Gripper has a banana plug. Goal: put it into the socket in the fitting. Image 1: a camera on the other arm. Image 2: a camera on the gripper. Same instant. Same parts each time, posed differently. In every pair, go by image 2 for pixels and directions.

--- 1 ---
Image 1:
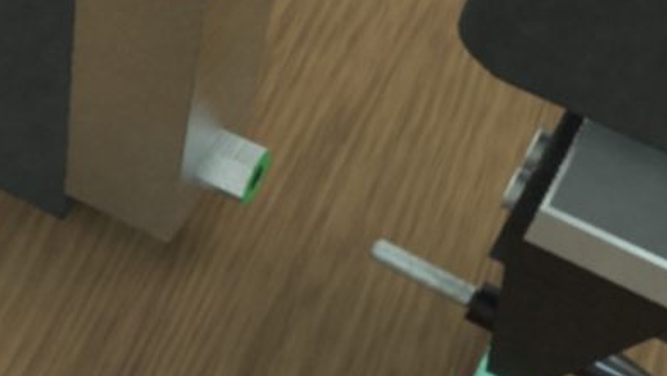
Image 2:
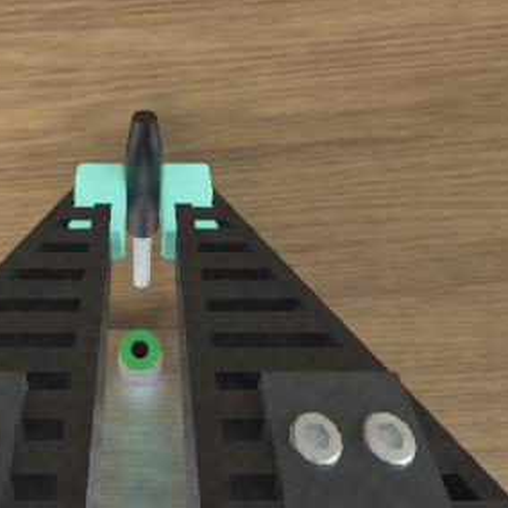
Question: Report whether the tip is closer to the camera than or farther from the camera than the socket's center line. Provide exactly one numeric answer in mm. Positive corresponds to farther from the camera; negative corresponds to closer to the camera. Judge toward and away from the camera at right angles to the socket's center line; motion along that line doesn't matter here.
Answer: 3.4

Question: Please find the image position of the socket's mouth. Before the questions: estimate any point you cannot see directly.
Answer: (139, 349)

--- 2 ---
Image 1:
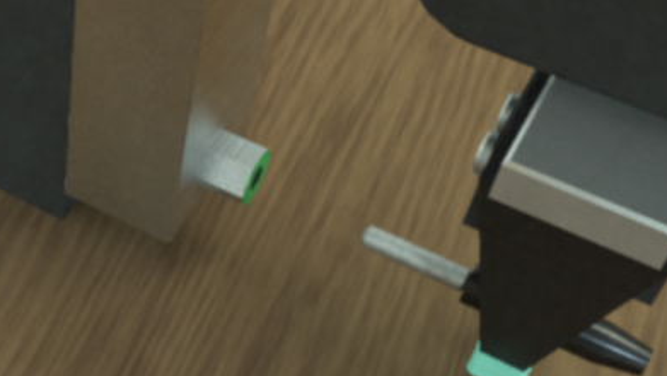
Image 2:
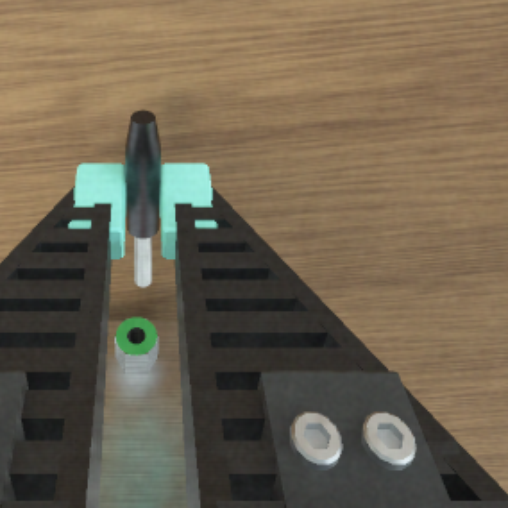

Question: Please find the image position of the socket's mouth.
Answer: (136, 335)

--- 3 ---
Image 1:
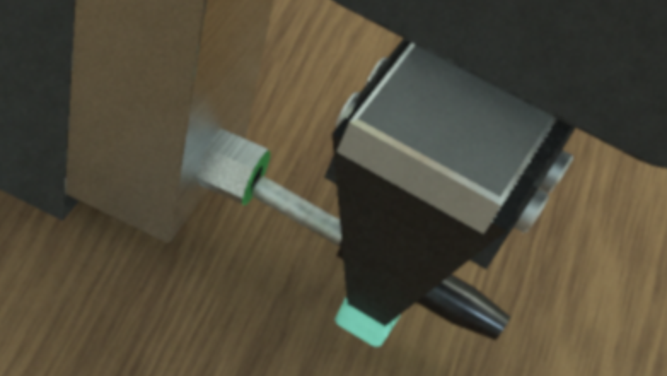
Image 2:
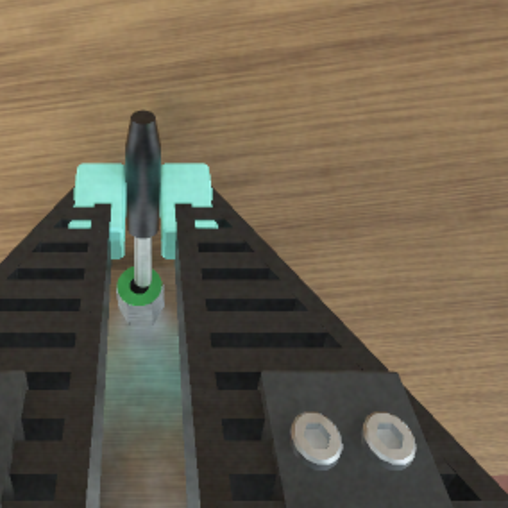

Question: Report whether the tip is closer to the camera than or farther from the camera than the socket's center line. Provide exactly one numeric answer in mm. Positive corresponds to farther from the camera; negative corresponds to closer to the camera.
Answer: 0.7

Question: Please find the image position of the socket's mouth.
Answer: (139, 285)

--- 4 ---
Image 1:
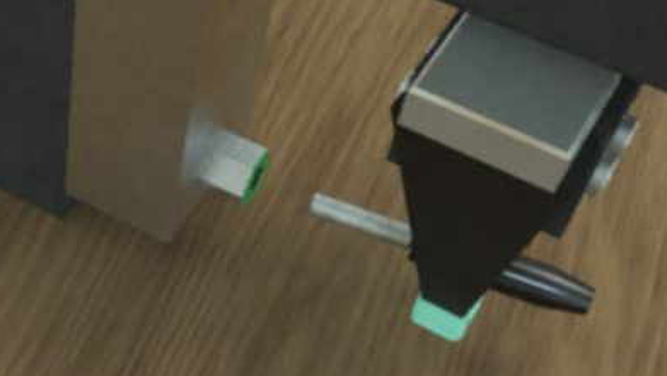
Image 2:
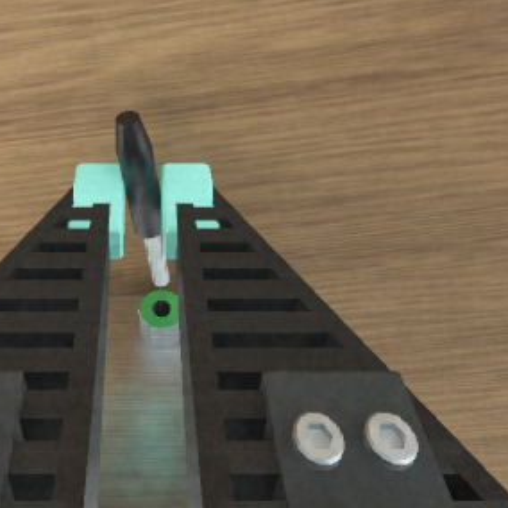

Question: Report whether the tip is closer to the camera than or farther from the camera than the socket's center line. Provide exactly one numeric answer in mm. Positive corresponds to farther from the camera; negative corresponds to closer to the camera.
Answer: -0.1

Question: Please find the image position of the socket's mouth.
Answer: (161, 308)
